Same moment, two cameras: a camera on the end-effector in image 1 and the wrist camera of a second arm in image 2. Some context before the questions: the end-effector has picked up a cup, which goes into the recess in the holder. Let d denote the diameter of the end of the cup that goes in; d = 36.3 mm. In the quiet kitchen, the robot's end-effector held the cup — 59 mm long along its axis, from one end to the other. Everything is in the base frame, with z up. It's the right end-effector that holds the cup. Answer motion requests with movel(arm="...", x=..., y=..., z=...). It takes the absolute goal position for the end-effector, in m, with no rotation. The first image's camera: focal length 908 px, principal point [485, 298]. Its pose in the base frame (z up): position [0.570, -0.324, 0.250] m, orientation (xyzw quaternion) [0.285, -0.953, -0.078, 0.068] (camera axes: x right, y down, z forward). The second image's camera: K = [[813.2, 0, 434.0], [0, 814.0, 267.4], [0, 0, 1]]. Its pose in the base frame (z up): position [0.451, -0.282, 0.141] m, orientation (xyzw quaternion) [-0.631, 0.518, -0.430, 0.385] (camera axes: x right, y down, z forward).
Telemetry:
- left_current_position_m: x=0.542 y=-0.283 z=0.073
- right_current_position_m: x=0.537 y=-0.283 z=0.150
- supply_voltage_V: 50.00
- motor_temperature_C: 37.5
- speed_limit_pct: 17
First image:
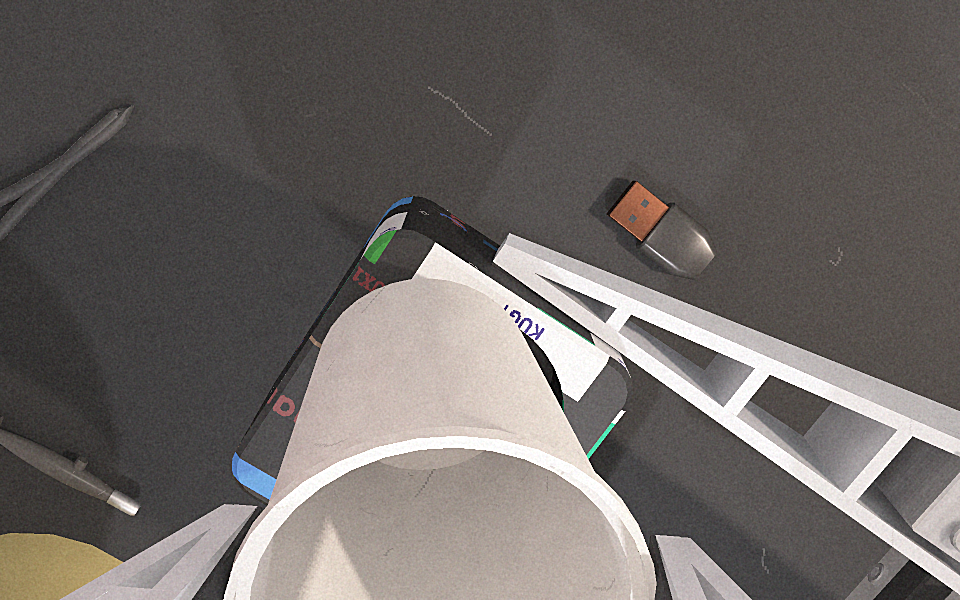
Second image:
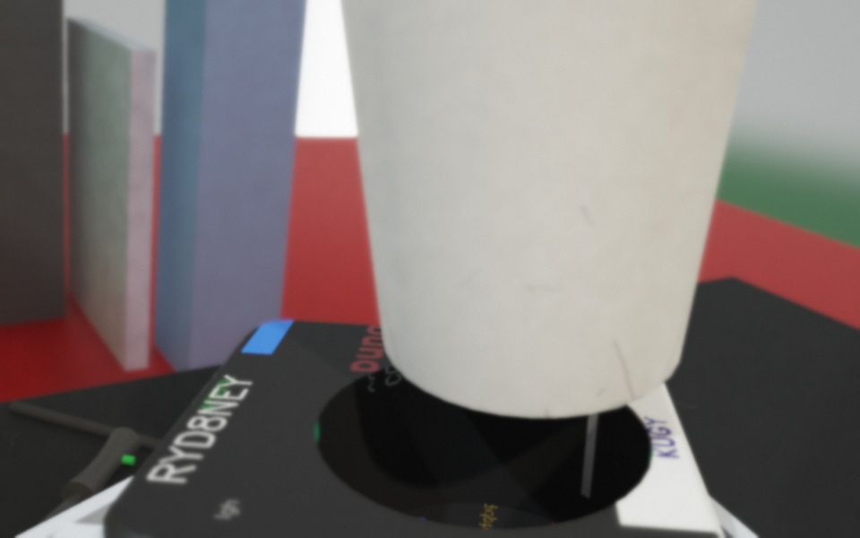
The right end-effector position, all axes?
x=0.537 y=-0.283 z=0.150
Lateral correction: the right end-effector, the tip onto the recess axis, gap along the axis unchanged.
movel(arm="right", x=0.527, y=-0.278, z=0.149)
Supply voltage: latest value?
50.00 V
